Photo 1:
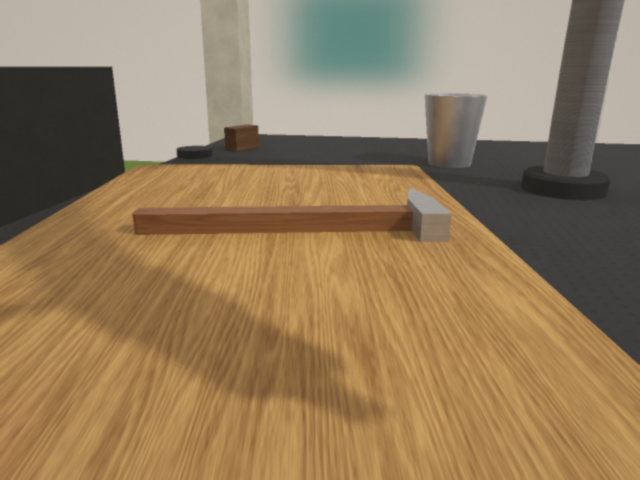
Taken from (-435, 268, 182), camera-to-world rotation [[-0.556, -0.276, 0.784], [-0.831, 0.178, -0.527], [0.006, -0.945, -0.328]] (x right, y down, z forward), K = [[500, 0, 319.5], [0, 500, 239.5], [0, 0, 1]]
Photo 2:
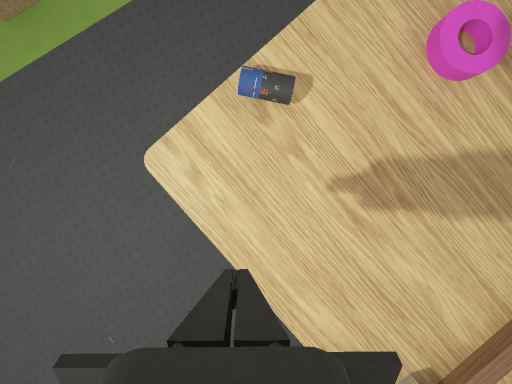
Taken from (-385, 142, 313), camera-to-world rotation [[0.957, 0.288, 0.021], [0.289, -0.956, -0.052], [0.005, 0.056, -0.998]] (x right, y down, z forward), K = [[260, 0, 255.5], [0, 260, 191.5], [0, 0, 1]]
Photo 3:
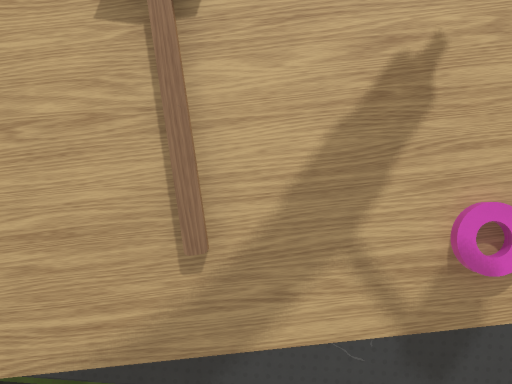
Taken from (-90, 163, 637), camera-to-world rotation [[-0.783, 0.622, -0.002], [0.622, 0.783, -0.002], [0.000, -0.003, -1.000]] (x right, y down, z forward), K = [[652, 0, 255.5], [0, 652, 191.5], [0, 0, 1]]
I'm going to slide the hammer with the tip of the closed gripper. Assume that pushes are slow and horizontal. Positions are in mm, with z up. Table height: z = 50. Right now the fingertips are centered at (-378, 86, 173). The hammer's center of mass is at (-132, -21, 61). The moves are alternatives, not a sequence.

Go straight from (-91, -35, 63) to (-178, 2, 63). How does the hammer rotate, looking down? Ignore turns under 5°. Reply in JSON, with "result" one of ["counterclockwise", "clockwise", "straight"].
{"result": "counterclockwise"}

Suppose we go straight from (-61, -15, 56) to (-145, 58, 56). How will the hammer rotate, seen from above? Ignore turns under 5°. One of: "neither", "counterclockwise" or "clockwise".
counterclockwise

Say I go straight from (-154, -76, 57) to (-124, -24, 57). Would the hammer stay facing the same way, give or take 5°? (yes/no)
no
